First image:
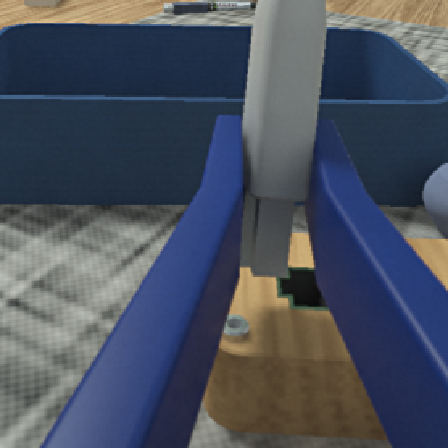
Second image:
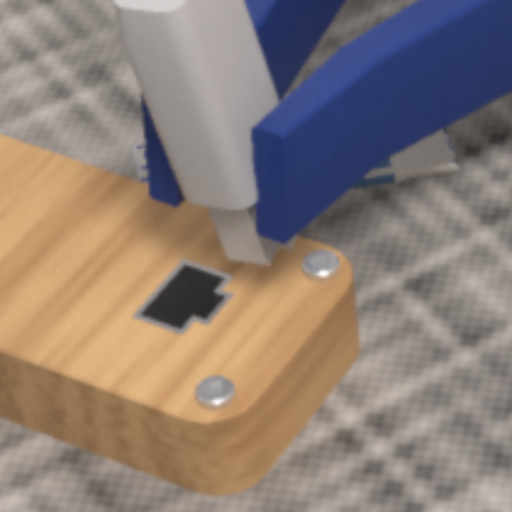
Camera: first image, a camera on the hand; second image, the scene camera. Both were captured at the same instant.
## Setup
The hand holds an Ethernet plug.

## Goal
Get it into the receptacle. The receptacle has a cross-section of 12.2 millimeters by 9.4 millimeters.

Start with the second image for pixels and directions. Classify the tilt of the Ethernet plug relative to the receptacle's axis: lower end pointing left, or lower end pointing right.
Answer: right
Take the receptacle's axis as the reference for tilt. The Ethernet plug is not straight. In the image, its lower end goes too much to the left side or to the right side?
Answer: right
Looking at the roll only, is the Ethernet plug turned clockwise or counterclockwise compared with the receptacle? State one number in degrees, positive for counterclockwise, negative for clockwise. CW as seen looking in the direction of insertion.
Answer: 8
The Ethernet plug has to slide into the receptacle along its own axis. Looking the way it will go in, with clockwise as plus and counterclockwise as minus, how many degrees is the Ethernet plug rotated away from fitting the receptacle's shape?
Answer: -8°
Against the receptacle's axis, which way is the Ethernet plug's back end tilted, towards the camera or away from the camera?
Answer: towards
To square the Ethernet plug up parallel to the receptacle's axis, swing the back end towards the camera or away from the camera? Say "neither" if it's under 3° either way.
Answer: away
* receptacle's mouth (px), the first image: [308, 287]
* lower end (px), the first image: [263, 263]
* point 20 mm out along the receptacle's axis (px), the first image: [313, 198]
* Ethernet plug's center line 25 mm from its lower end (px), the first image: [276, 134]
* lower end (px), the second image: [263, 233]
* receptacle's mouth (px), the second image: [182, 296]
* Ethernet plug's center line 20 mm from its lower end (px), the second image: [229, 142]
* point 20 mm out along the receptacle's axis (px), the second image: [166, 196]
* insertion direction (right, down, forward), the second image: [-0.02, 0.74, 0.68]
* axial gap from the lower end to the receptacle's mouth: 10.2 mm
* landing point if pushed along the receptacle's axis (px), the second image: [269, 283]
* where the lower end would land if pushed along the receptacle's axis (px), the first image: [261, 311]
